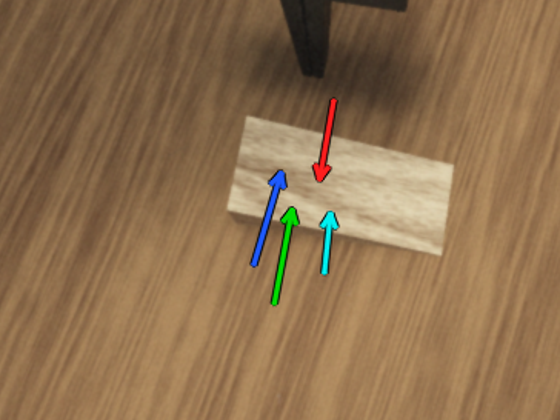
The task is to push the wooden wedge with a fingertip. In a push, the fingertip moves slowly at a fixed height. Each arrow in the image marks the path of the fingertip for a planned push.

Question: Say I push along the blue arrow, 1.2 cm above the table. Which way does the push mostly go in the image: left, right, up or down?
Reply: up

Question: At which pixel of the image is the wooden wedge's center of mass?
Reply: (317, 185)

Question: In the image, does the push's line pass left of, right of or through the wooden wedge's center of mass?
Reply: Left of it

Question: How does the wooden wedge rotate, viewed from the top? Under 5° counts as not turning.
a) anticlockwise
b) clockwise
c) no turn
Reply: b
